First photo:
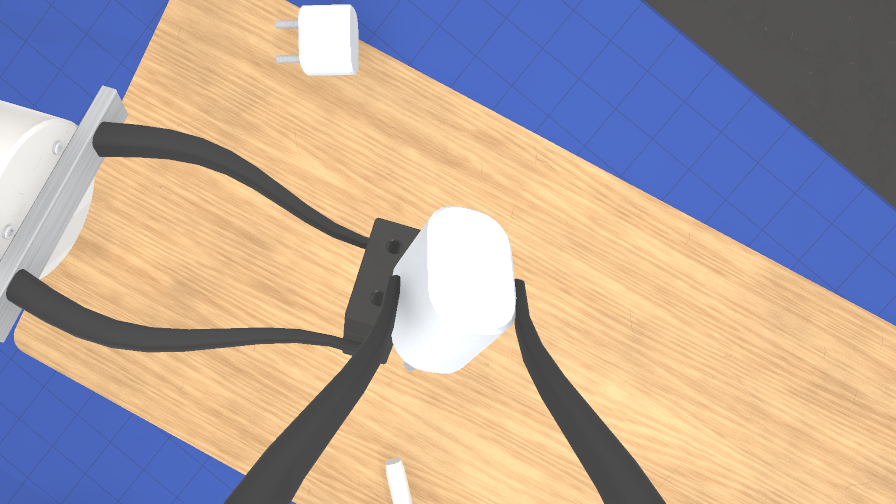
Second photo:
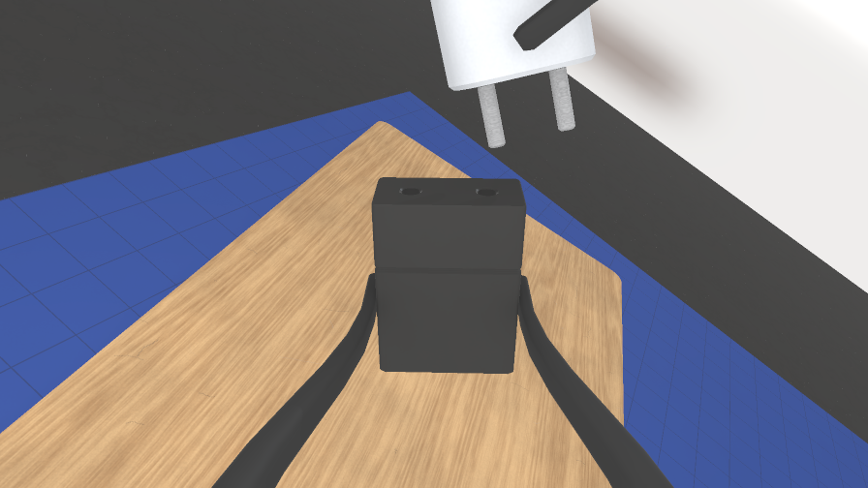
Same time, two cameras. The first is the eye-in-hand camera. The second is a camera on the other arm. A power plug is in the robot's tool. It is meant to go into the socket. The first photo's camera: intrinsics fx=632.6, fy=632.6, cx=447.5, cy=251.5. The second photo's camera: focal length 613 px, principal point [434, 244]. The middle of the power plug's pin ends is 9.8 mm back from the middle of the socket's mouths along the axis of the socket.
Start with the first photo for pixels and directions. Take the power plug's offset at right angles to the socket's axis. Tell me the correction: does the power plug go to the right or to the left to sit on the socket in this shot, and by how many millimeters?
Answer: To the left, 13 millimeters

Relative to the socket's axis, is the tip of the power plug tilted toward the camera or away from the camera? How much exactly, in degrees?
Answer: toward, 14°

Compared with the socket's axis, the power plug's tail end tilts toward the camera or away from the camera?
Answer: away

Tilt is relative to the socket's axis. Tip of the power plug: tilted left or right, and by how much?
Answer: Left by 11°

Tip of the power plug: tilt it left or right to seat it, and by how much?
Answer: Right by 11°

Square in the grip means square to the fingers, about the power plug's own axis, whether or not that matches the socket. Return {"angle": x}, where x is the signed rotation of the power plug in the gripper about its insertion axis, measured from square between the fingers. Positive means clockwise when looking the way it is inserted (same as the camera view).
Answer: {"angle": -4}

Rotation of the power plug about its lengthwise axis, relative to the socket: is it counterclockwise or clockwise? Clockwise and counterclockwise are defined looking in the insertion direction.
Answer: counterclockwise

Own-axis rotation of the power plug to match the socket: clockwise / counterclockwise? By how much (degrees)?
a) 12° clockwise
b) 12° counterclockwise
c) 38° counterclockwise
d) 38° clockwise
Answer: a

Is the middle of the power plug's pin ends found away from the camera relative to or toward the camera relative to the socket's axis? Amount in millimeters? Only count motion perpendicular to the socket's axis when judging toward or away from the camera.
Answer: toward, 21 mm

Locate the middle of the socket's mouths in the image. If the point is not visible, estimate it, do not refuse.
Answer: [386, 272]

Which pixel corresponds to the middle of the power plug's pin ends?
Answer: [410, 335]

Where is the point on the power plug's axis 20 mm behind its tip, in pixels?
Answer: [435, 306]

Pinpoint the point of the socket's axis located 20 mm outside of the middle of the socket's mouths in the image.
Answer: [392, 249]

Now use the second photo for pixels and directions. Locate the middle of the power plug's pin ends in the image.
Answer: [532, 138]

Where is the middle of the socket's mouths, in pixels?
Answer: [448, 190]

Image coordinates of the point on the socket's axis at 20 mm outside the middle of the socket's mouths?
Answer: [450, 111]

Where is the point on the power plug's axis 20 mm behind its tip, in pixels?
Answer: [518, 59]

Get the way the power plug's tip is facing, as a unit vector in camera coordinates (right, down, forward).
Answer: [0.22, 0.94, 0.26]

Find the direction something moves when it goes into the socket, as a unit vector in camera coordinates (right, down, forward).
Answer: [0.00, 0.88, 0.47]

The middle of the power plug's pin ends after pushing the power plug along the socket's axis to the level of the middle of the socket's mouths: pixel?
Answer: [529, 173]

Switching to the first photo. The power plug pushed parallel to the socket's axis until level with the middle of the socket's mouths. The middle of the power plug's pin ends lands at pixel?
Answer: [406, 343]

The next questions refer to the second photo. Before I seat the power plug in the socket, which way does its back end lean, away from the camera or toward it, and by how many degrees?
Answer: Away from the camera, by 11 degrees.
